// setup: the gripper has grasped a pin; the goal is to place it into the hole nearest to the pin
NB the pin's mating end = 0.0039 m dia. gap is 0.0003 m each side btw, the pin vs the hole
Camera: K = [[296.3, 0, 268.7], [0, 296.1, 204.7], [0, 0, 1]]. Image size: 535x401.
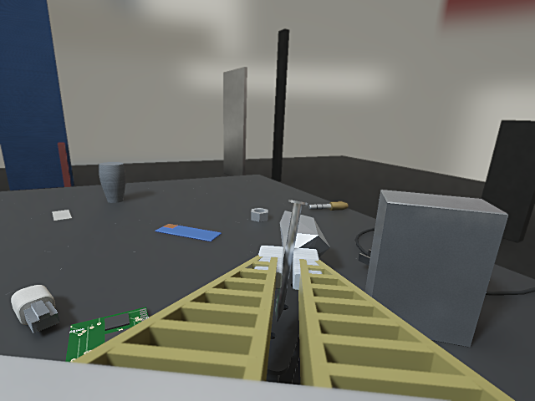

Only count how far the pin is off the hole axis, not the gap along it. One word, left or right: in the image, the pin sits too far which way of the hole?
right

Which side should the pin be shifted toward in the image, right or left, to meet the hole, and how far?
Left, 2.2 mm

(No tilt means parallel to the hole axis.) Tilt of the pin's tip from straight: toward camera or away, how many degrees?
Toward, 15°

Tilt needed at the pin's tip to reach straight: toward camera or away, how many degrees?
Away, 15°

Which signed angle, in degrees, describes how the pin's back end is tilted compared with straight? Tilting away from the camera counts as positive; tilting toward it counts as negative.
+15°

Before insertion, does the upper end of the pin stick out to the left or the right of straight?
right

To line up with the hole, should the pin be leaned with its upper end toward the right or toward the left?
Its upper end should be leaned toward the left.
